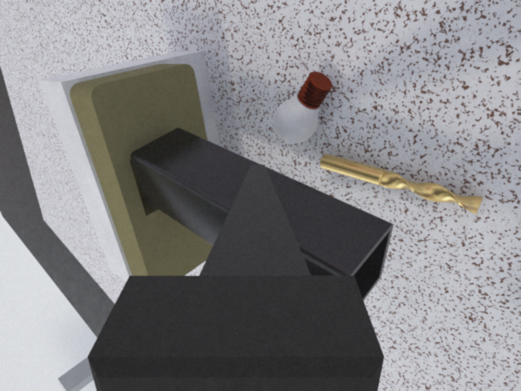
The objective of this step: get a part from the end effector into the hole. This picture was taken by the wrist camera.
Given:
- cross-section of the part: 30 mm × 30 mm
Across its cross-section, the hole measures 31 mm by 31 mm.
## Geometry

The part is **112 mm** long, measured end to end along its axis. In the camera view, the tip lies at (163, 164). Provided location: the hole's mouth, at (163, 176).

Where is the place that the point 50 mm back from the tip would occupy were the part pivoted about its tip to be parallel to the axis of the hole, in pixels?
(233, 185)
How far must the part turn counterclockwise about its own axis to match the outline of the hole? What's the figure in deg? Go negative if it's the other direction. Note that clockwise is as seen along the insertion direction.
-7.5
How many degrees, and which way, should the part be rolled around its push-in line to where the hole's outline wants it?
7.5° clockwise.
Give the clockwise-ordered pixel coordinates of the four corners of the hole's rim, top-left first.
(129, 159), (181, 138), (192, 191), (145, 216)
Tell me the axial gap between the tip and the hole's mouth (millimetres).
3 mm
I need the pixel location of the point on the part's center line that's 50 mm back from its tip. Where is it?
(234, 204)
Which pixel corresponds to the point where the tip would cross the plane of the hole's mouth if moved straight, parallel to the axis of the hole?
(159, 163)
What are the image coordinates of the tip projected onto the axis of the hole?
(167, 178)
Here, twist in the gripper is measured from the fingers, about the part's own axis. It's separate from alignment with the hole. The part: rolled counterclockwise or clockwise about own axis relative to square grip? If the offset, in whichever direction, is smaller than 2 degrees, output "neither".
Counterclockwise
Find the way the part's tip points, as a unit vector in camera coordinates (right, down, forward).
[-0.75, -0.38, 0.53]
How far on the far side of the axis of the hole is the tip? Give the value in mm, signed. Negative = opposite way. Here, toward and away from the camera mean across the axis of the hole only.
-5
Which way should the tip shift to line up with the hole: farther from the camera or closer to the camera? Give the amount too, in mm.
Farther, 5 mm
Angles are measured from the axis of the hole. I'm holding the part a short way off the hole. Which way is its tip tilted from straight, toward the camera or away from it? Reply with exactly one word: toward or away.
toward
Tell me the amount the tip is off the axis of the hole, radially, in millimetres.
8 mm
